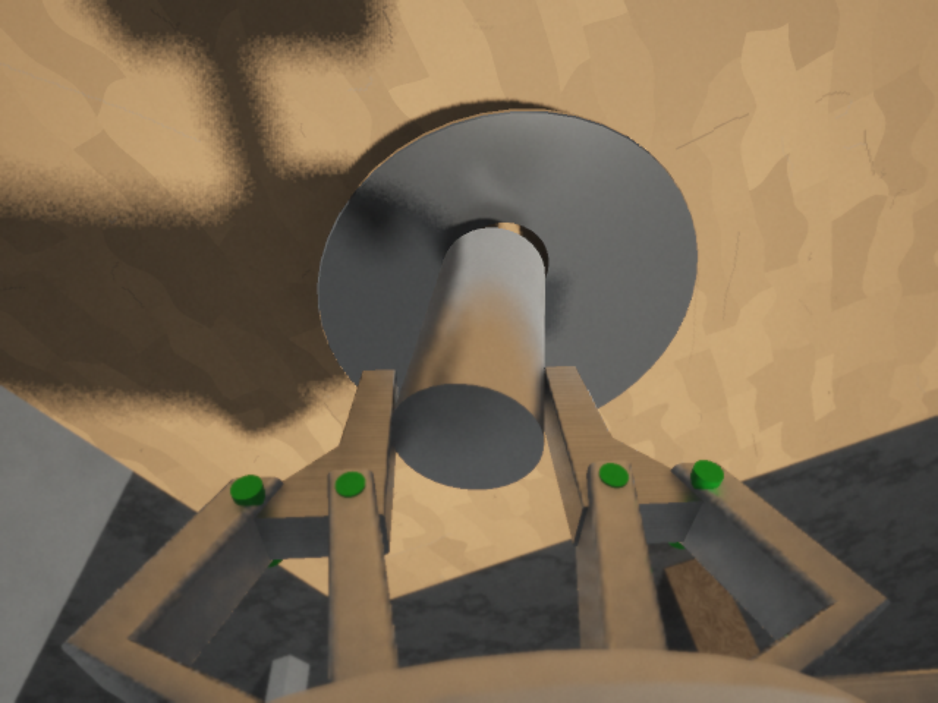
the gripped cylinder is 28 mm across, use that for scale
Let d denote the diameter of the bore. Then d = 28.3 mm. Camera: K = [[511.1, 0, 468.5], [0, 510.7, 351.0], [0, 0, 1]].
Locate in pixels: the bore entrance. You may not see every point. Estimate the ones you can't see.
(500, 268)

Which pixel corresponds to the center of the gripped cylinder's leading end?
(492, 275)

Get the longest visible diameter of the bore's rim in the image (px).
99

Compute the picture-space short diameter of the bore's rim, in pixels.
85

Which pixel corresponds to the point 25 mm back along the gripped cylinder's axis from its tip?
(484, 329)

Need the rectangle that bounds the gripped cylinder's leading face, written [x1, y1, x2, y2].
[442, 227, 544, 318]

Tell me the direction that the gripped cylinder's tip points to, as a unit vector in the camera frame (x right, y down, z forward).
[0.12, -0.62, 0.78]

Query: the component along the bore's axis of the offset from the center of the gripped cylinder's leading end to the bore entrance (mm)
8.2

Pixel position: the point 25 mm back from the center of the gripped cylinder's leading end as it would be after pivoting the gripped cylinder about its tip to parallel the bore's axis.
(506, 330)

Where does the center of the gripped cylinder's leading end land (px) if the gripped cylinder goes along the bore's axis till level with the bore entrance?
(489, 261)

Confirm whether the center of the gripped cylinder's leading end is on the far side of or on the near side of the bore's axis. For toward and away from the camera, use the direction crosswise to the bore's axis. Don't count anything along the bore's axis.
near side

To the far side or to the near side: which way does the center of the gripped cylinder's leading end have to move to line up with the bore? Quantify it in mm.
3.4 mm to the far side

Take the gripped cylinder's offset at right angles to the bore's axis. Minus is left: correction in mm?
2.5 mm

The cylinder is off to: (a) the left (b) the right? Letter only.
a

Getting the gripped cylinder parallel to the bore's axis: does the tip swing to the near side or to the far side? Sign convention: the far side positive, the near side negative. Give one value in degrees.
-4

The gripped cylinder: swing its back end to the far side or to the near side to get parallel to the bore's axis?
far side

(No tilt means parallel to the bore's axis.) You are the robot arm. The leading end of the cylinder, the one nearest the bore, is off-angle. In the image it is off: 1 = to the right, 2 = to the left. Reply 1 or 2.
1
